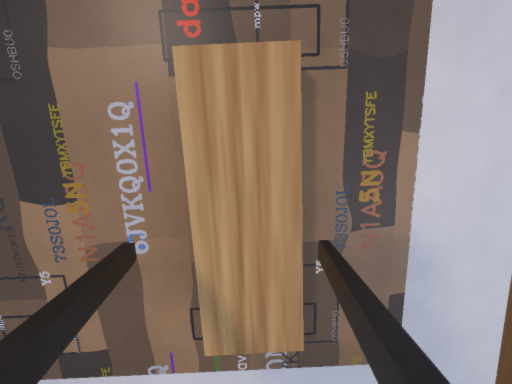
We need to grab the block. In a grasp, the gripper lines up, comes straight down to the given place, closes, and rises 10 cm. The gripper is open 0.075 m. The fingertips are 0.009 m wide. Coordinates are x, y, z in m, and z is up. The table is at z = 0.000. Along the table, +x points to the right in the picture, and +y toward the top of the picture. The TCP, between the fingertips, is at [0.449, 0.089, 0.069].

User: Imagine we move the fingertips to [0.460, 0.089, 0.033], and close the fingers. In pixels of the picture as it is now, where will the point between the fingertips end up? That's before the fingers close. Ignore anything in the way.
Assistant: [252, 220]

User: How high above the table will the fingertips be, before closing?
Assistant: 0.033 m

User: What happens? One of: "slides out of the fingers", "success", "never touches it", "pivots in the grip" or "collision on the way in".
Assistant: success

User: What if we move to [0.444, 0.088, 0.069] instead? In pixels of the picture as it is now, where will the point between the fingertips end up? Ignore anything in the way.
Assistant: [215, 251]

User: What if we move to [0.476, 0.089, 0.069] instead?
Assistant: [292, 248]

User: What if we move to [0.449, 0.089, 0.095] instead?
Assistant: [220, 284]
